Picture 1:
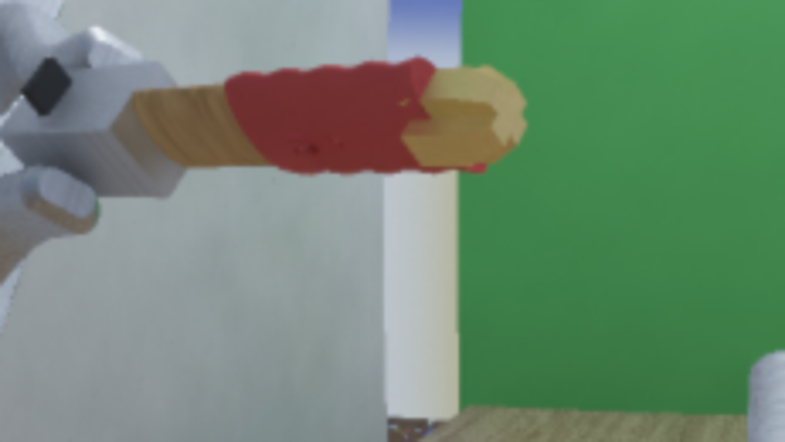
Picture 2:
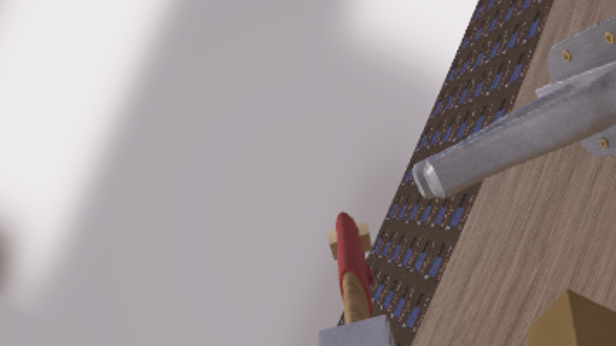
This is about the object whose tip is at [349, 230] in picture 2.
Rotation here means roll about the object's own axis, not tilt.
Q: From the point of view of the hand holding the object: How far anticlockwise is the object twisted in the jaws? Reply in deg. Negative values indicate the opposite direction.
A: 16
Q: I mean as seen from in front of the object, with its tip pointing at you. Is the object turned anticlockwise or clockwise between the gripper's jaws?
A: clockwise
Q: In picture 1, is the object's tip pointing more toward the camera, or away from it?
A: toward
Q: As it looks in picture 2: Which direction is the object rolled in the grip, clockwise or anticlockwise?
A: anticlockwise
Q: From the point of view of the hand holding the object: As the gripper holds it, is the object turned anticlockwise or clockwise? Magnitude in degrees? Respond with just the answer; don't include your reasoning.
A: 16° anticlockwise
